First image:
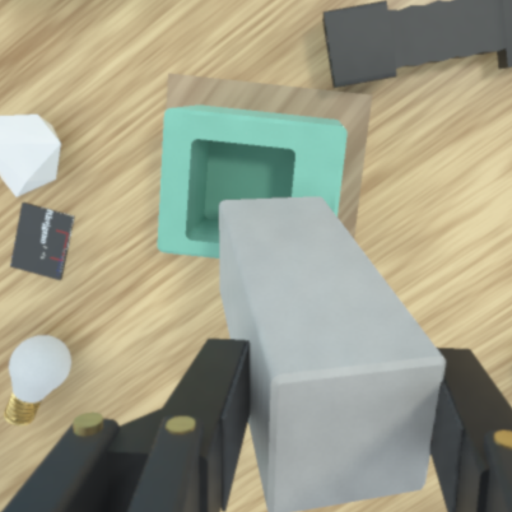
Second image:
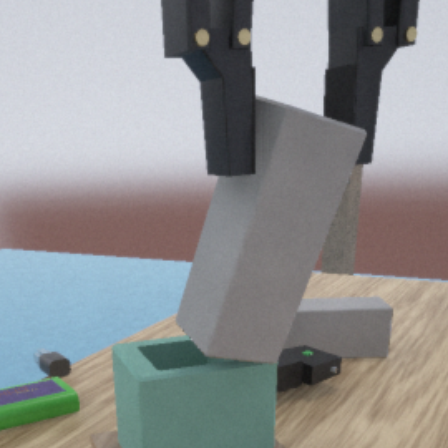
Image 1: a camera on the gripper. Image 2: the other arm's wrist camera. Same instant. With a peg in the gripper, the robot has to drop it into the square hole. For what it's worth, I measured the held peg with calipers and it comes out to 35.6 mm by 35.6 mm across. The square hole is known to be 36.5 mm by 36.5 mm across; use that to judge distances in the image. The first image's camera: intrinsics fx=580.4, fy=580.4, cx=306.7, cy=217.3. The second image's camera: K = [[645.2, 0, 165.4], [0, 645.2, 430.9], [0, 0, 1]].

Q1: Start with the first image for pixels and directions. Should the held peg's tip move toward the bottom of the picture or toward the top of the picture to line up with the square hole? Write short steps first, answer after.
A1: Tip at (270, 245), square hole at (239, 195)
Gap along the axis ≈ 7.2 mm
Pushed straight in, it lands at (272, 240)
Its miss has a component of 44.5 px toward the bottom of the picture
Scale that way ≈ 2.75 px/mm
Offset = 44.5 / 2.75 = 16.2 mm
=> Up
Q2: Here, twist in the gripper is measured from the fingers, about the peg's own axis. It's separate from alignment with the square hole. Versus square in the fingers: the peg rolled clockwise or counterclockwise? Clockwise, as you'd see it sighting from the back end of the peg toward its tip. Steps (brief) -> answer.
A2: Across its tip, its midline runs from (222, 248) to (317, 242)
Square in the fingers, that would run from (222, 249) to (317, 241)
So it's rolled about 2° clockwise
=> Clockwise
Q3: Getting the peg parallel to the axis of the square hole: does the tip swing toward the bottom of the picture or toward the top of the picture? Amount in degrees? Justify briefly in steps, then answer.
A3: Tip at (270, 245)
50 mm back along its center line: (305, 323)
If it were straight, that would be at (256, 294)
The difference has a component of 32.2 px toward the bottom of the picture
At about 3.55 px/mm, that's 32.2 / 3.55 = 9.1 mm
Its back end leans asin(9.1 / 50) = 10° that way, so its tip points toward the top of the picture
=> Down, 10°
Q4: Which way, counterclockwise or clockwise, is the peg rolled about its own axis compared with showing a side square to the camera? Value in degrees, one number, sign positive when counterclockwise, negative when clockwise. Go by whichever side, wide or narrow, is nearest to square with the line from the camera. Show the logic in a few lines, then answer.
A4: Across its tip, its midline runs from (222, 248) to (317, 242)
Square to the camera, that would run from (226, 264) to (314, 226)
So it's rolled about 23° clockwise
=> -23
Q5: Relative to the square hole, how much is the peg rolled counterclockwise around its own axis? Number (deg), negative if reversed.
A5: +4
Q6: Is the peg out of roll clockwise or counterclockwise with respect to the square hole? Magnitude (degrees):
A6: Counterclockwise, 4°
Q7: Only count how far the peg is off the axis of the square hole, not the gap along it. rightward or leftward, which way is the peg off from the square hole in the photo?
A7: rightward
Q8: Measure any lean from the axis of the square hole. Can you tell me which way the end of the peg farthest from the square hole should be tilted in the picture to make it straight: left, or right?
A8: Left
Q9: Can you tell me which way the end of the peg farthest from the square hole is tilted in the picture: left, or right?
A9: Right
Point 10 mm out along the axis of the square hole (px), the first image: (235, 200)
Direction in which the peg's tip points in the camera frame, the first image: [-0.24, -0.38, 0.89]
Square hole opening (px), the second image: (185, 353)
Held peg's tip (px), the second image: (224, 343)
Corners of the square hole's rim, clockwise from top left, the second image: (135, 346), (208, 337), (238, 359), (158, 371)
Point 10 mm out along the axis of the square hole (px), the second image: (184, 331)
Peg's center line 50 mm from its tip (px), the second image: (263, 229)
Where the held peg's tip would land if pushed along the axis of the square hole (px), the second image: (224, 359)
